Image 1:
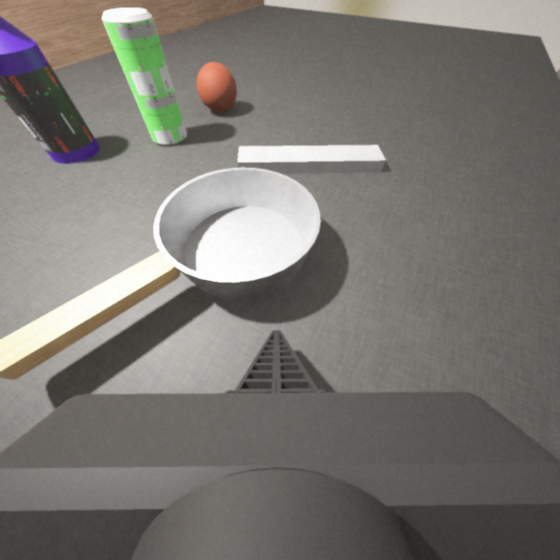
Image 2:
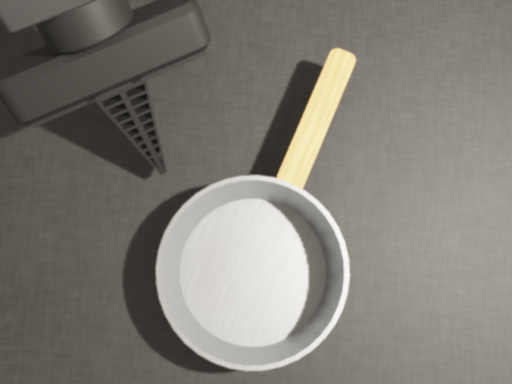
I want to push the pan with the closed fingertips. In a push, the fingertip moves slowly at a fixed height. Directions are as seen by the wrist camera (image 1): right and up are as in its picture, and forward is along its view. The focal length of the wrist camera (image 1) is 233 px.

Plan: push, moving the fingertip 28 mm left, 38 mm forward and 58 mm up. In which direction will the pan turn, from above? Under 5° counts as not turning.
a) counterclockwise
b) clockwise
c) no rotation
c
